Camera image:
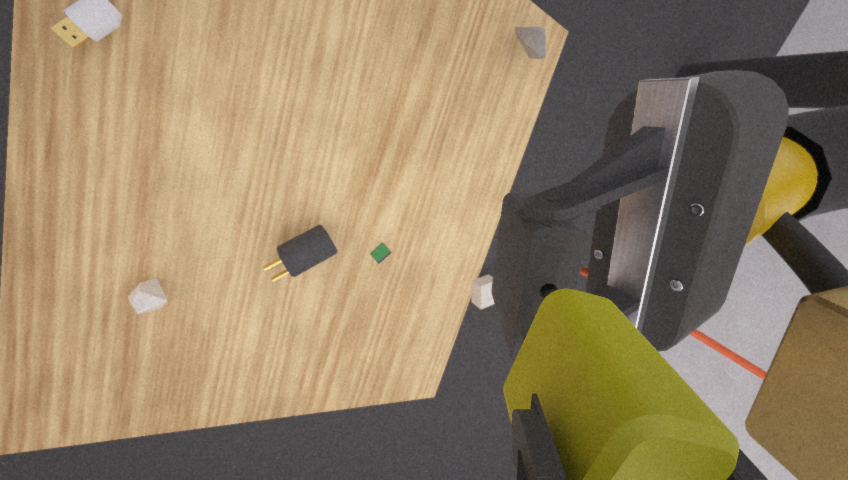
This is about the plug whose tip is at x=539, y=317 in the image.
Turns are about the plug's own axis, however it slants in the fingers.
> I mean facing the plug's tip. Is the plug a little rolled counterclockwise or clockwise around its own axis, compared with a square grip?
Counterclockwise
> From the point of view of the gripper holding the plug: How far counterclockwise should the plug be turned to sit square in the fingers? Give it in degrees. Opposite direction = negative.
+17
